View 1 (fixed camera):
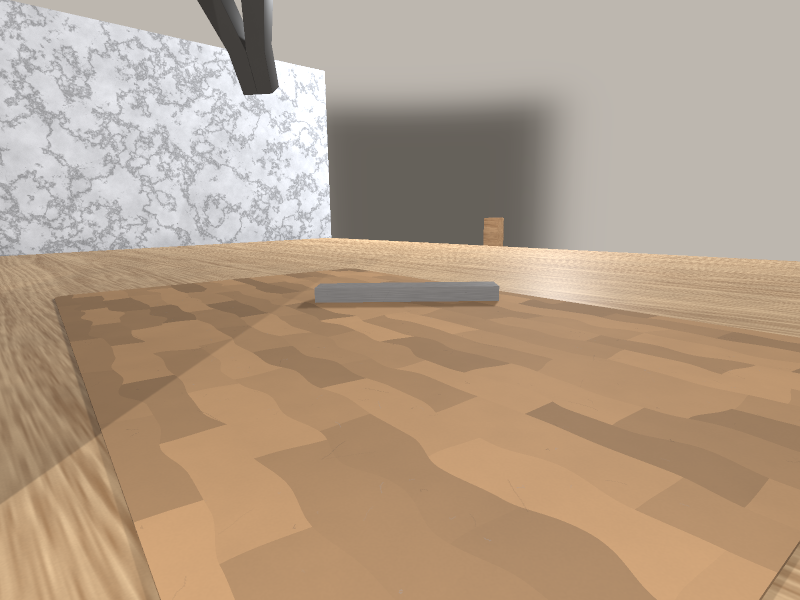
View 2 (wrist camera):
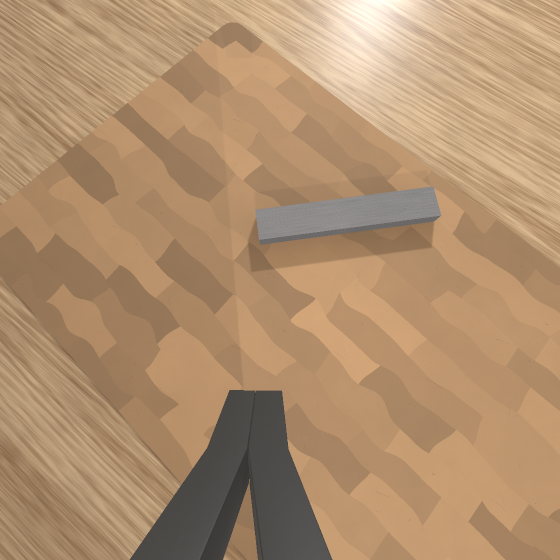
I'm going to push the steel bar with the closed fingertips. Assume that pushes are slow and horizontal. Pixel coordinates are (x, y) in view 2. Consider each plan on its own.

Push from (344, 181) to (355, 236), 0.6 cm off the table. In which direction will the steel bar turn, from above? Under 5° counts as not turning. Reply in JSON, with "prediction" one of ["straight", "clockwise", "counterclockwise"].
{"prediction": "clockwise"}

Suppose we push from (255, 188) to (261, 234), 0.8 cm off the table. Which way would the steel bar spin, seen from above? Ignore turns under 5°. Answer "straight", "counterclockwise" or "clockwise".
counterclockwise

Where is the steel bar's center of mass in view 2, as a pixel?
(346, 215)

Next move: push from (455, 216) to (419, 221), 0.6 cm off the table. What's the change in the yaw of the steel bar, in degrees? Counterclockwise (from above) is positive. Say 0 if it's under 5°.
0

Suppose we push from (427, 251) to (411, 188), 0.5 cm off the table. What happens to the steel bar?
It slides, and turns counterclockwise by about 20° (seen from above).

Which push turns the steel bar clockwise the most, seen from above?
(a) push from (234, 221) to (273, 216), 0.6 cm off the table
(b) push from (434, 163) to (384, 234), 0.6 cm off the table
(b)
